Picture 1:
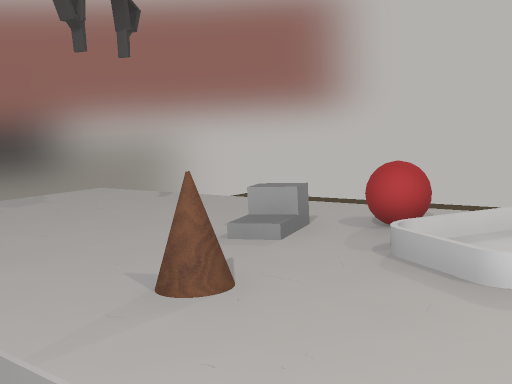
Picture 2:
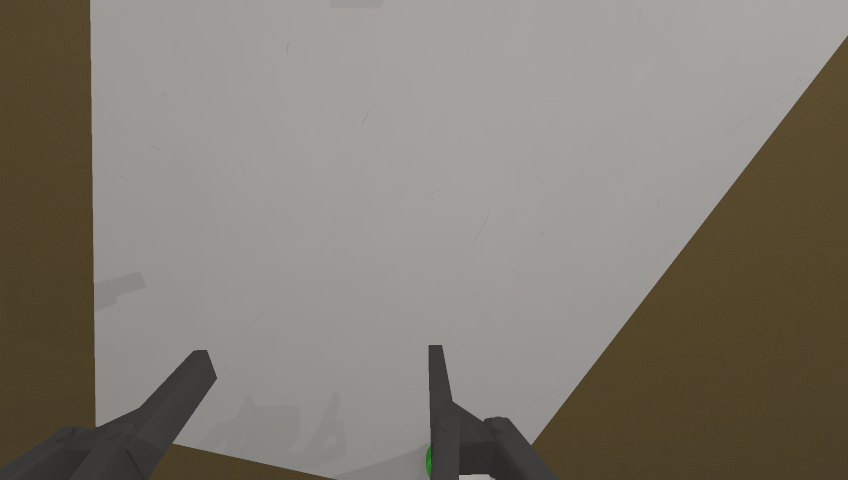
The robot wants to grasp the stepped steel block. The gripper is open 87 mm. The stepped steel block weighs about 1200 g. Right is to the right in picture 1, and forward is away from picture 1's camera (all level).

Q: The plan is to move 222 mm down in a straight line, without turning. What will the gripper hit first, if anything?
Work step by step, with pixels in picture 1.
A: Path of the gripper's tip: (103, 54) to (117, 230)
Height above the table: 211 mm to -11 mm
After 212 mm, a finger hits the table at (91, 228).
Answer: The table
